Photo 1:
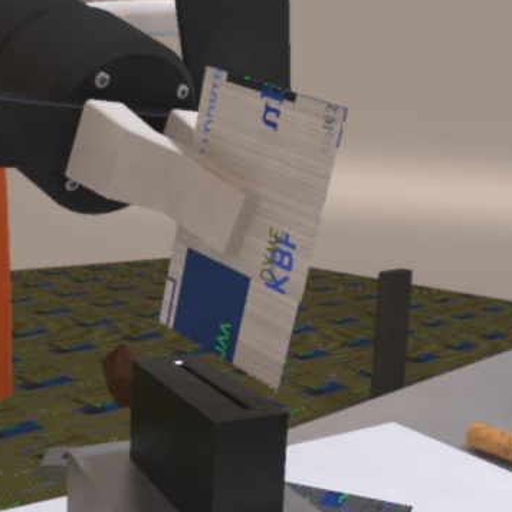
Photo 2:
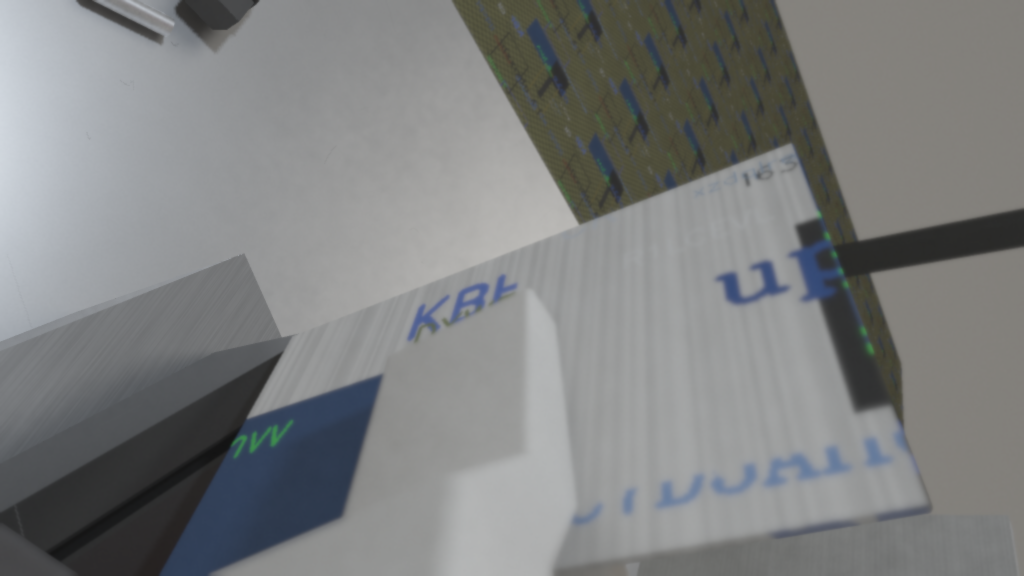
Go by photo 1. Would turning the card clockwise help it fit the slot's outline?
Yes.

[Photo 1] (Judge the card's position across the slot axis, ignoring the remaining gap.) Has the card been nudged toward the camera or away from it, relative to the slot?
Toward it

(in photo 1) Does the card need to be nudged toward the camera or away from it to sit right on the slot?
Away from it

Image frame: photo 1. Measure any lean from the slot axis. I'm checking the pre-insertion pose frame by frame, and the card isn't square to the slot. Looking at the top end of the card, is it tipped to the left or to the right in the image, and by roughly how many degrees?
To the right, about 8.9°

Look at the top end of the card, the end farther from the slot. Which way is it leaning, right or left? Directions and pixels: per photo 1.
Right

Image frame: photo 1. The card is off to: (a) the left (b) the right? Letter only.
b

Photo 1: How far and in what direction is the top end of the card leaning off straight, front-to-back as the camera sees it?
9.9° toward the camera

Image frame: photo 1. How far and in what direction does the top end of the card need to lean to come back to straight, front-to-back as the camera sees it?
9.9° away from the camera
